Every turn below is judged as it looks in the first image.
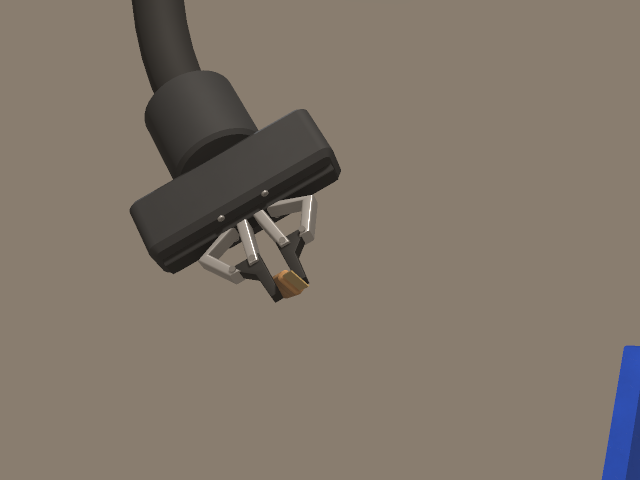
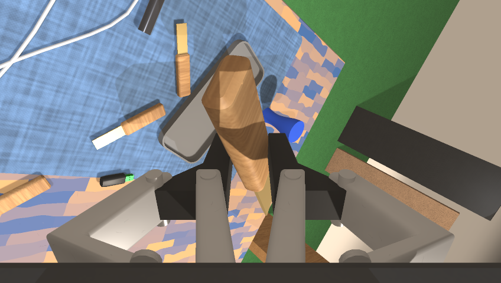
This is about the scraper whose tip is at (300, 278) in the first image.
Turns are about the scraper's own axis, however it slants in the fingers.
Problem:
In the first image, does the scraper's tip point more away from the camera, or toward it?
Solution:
Toward
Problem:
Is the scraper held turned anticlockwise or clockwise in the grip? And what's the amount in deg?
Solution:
19 degrees anticlockwise
